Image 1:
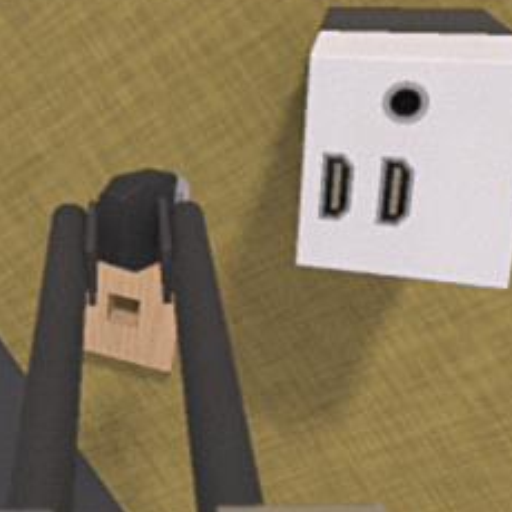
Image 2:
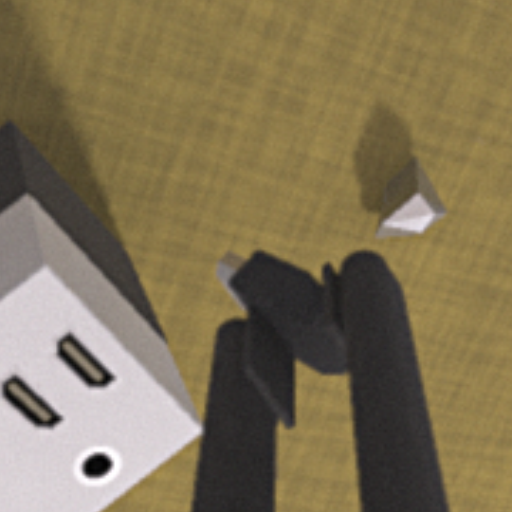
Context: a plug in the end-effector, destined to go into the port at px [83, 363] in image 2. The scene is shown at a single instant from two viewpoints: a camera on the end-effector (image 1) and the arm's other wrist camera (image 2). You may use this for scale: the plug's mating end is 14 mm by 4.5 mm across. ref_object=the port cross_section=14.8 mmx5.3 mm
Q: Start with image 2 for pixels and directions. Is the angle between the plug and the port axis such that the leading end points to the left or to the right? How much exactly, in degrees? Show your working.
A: Leading end at [237, 283]
20 mm back along its center line: [307, 320]
If it were straight, that would be at [271, 335]
The difference has a component of 40.0 px to the right
At about 6.05 px/mm, that's 40.0 / 6.05 = 6.6 mm
Its back end leans asin(6.6 / 20) = 19° that way, so its leading end points to the left
So: left, 19°
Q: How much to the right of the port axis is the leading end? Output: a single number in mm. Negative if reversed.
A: 32.1
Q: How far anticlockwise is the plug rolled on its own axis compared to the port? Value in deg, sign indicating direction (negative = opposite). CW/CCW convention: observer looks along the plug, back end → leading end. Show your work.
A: Across its leading end, its midline runs from [228, 292] to [245, 274]
Matched to the port, that would run from [229, 292] to [245, 274]
So it's rolled about 1° clockwise
So: -1
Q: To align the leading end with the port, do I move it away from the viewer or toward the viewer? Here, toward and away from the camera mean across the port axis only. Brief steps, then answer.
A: Image 2: leading end at [237, 283], port at [83, 363]
Image 1: leading end at [180, 205], port at [336, 187]
Let g be the gap along the axis, d the offset away from image 2's camera, and s the offset to the right in image 2
s ≈ 32.1 mm
In image 2 it looks -6.3 mm out along the axis: 0.51 g + 0.85 d - 0.14 s = -6.3
In image 1 it looks 8.1 mm out along the axis: 0.33 g - 0.91 d - 0.24 s = 8.1
Solving: g = 15.8 mm, d = -11.6 mm
So: away
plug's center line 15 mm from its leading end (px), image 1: [144, 218]
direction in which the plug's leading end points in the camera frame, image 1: [0.58, -0.15, 0.80]
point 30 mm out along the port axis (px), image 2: [107, 451]
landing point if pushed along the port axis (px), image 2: [215, 249]
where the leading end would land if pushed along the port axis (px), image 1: [194, 183]
